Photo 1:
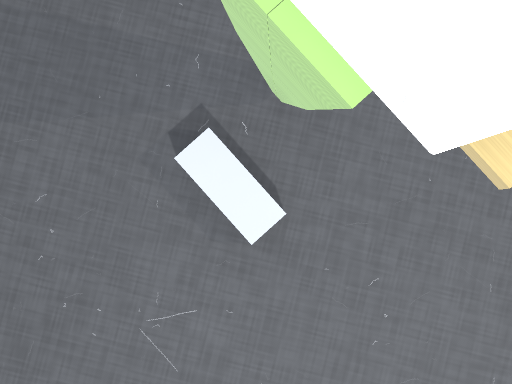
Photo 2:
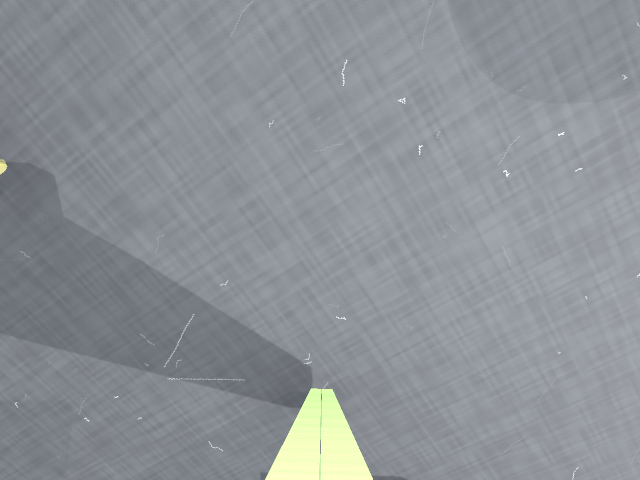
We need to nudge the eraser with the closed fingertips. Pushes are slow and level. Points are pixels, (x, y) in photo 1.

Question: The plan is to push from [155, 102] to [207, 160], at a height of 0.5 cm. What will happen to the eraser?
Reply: It slides along with almost no turn.
